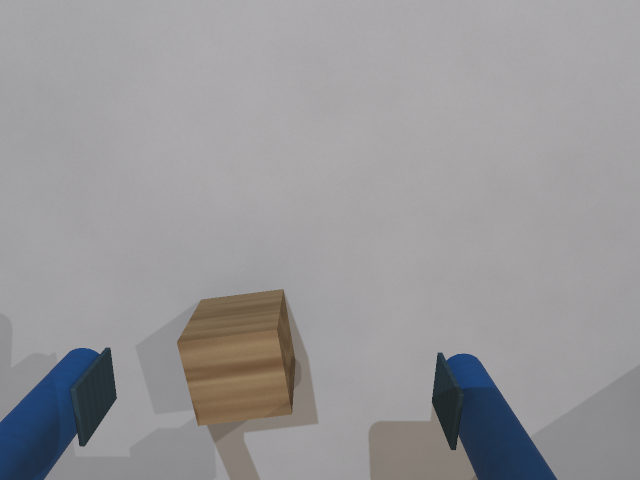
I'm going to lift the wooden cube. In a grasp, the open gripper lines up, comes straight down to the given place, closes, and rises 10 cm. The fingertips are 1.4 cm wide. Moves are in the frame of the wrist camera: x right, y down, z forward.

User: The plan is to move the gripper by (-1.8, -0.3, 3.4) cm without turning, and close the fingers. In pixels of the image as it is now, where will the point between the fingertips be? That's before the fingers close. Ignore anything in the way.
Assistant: (231, 332)

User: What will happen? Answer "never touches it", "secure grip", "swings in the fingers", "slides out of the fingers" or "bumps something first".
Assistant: secure grip

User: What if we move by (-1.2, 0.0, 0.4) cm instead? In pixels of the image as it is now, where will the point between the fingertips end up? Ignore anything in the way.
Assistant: (229, 370)

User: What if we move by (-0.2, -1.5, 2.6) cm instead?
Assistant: (276, 298)

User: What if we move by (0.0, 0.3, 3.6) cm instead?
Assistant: (286, 350)

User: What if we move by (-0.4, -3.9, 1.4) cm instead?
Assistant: (266, 217)

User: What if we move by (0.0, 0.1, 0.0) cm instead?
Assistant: (275, 379)

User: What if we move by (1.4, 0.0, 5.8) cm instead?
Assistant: (328, 328)

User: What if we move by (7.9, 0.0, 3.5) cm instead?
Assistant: (530, 341)
